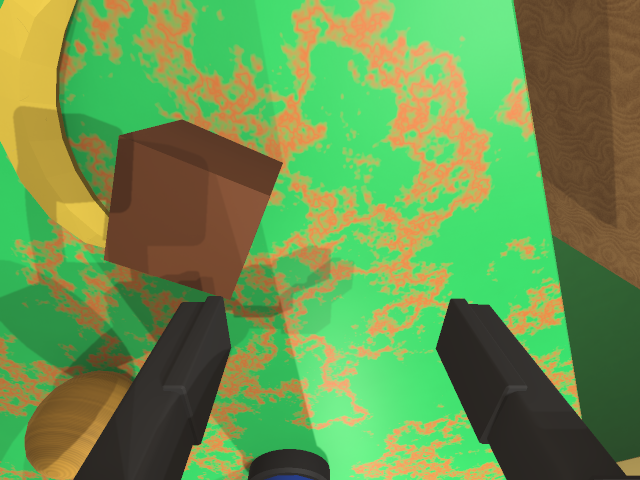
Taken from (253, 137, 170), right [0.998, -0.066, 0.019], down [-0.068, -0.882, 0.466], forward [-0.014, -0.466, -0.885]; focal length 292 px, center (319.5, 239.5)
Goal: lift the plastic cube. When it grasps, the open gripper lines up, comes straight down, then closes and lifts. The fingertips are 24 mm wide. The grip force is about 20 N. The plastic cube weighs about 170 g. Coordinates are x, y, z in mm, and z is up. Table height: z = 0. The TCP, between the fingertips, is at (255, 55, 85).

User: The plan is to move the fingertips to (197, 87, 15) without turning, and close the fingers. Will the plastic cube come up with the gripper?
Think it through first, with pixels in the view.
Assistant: Open fingertips: (142, 194) and (294, 197)
Their height above the table: 15 mm
Way in: clear.
The fingers overlap it by 42 mm from their tips.
Width at the pads: 67 mm
Once gripped, the pads press on it about 10° from head-on.
Weight: about 170 g
Center of mass: (204, 205), 1 mm horizontally from the middle of where it's gripped
The pads can hold that.
Answer: Yes.

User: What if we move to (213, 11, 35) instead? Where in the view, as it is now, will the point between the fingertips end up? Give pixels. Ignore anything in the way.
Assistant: (264, 322)

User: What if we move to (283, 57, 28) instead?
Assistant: (377, 244)

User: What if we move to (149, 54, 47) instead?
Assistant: (122, 285)

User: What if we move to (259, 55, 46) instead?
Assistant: (337, 267)
